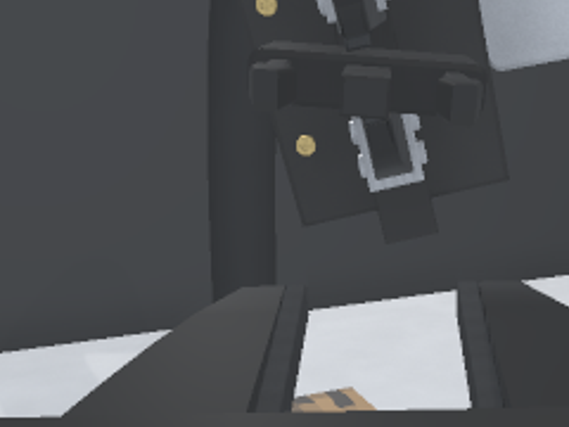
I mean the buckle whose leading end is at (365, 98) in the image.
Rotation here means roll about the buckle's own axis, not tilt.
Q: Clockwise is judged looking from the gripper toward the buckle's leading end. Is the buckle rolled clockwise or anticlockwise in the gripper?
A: Anticlockwise
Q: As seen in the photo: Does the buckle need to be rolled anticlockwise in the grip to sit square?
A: Yes
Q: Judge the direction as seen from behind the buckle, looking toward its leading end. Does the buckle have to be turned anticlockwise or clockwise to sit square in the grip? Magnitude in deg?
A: 17 degrees clockwise
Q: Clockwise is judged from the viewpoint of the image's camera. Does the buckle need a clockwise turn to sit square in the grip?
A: No
